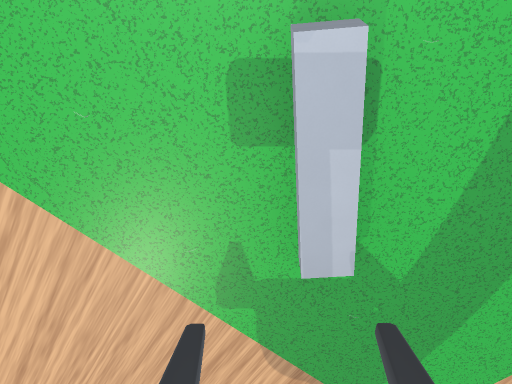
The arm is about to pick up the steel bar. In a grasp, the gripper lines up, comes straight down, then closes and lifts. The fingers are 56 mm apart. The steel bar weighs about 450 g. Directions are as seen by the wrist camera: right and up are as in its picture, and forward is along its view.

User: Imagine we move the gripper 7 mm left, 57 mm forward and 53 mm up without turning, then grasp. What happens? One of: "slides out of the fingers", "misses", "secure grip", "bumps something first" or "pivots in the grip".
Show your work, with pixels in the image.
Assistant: Open fingertips: (205, 174) and (325, 173)
Their height above the table: 11 mm
Way in: a finger hits the steel bar at (328, 184).
Answer: bumps something first
